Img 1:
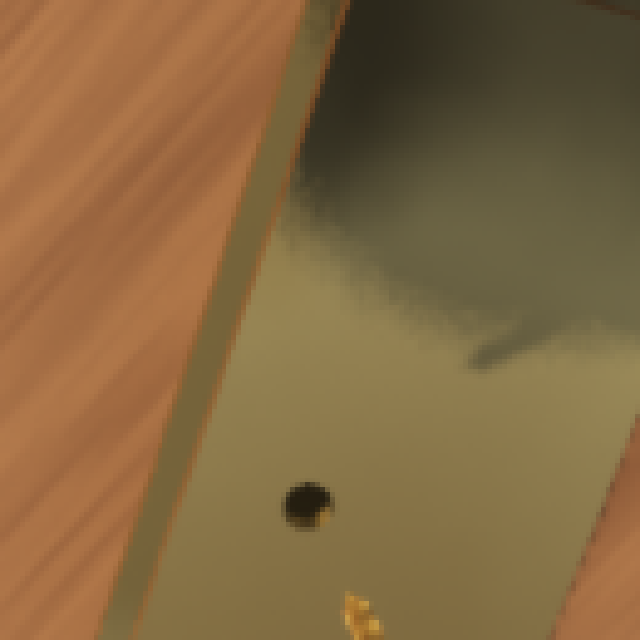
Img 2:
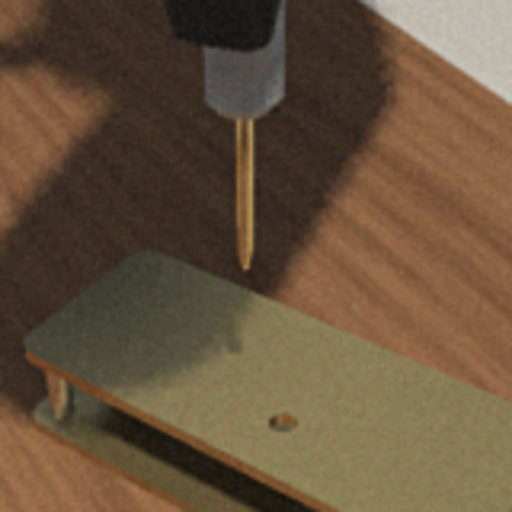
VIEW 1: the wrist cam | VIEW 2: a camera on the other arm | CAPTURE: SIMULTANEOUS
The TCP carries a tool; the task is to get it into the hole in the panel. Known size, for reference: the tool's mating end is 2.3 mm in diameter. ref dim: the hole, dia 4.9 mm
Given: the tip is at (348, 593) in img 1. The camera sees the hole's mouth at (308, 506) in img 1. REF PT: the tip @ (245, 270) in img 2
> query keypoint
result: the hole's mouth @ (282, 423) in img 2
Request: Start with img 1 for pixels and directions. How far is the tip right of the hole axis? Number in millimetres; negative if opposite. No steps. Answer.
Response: 1.6

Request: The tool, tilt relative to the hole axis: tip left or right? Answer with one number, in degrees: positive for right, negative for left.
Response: -5

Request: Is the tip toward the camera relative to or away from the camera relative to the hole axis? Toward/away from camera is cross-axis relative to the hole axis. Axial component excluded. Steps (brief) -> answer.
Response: Img 1: tip at (348, 593), hole at (308, 506)
Img 2: tip at (245, 270), hole at (282, 423)
Let g be the gap along the axis, d the offset away from img 1's camera, and s the offset to the right in img 1
s ≈ 1.6 mm
In img 1 it looks 7.5 mm out along the axis: 0.48 g + 0.88 d - 0.01 s = 7.5
In img 2 it looks 23.2 mm out along the axis: 0.75 g - 0.04 d + 0.67 s = 23.2
Solving: g = 29.1 mm, d = -7.3 mm
So: toward
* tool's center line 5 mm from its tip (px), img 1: (361, 622)
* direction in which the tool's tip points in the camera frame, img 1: [-0.11, -0.26, 0.96]
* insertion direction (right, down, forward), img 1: [-0.03, -0.33, 0.94]
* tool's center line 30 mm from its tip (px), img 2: (244, 75)
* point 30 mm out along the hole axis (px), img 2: (292, 275)
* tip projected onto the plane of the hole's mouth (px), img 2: (240, 413)
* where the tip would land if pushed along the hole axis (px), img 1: (308, 433)

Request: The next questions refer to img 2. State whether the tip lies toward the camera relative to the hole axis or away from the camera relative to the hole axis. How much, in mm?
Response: away, 2.2 mm
